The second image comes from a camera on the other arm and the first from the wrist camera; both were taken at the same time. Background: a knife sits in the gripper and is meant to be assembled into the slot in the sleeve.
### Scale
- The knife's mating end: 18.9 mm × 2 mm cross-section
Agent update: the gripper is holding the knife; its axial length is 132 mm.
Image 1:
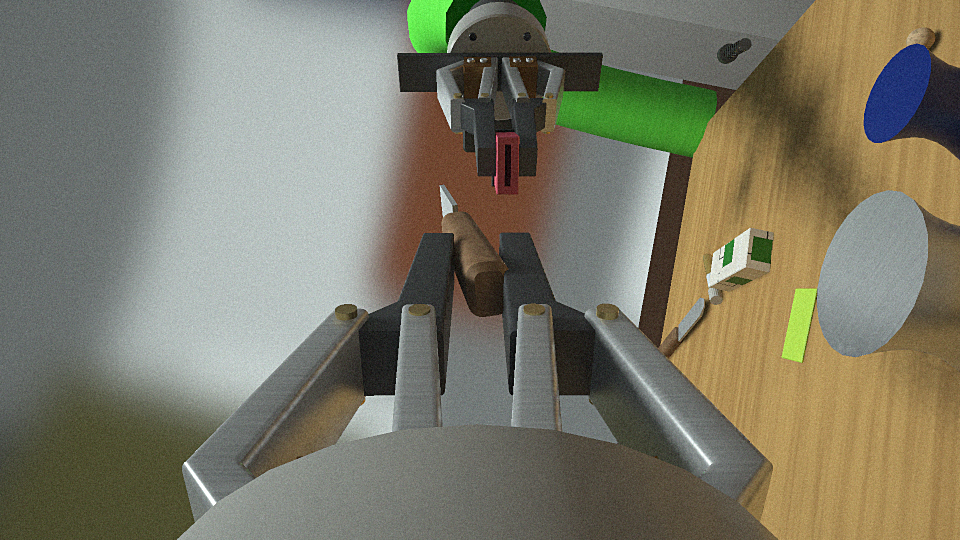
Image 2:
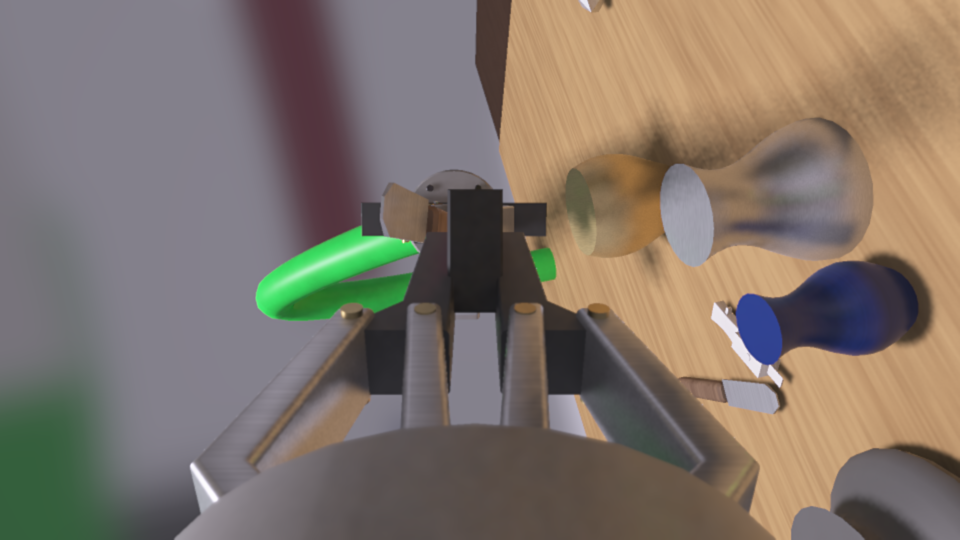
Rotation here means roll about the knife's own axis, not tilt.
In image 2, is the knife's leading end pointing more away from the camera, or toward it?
toward
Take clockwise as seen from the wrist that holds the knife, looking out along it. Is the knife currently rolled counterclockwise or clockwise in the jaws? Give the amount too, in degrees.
counterclockwise, 5°
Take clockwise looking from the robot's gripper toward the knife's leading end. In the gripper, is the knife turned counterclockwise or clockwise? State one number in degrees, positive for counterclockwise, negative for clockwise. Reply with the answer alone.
5
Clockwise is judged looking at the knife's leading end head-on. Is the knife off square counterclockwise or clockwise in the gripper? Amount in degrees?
clockwise, 5°
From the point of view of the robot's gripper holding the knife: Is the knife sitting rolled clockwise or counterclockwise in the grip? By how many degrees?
counterclockwise, 5°
